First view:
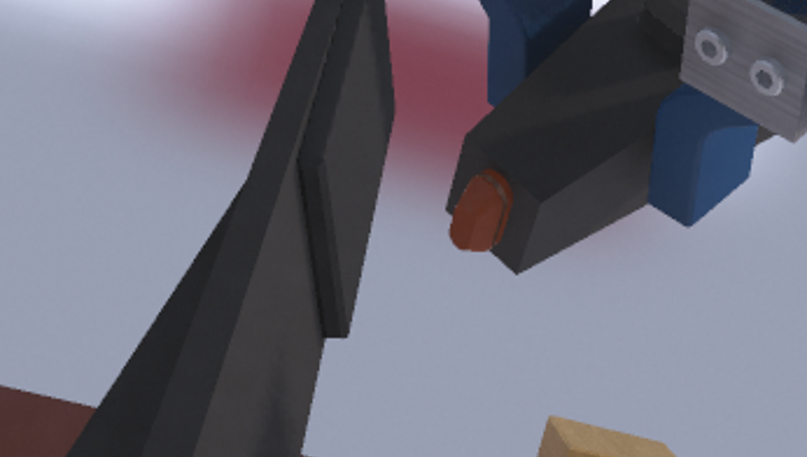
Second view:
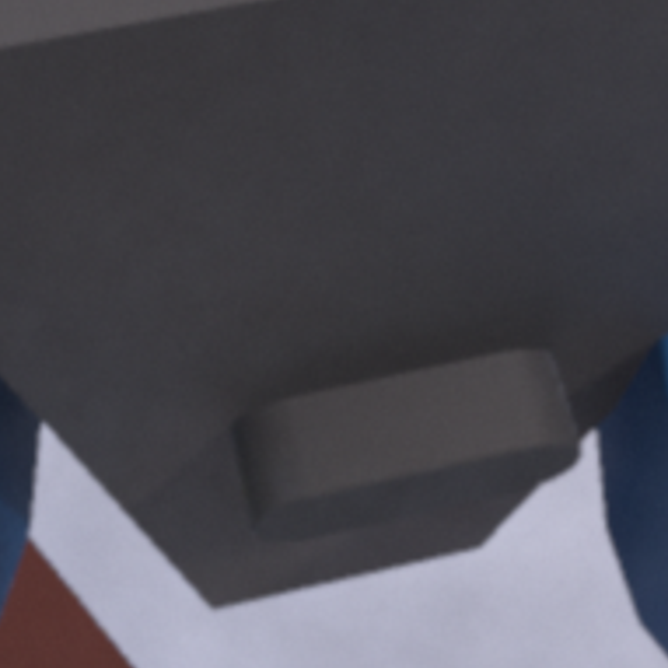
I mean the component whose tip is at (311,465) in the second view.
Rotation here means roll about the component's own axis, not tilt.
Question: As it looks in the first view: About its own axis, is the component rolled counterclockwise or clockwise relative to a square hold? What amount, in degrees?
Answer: 12.9° clockwise
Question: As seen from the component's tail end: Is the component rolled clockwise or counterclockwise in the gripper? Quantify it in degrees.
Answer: 12.9° counterclockwise
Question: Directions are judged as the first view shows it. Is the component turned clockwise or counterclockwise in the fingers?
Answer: Clockwise
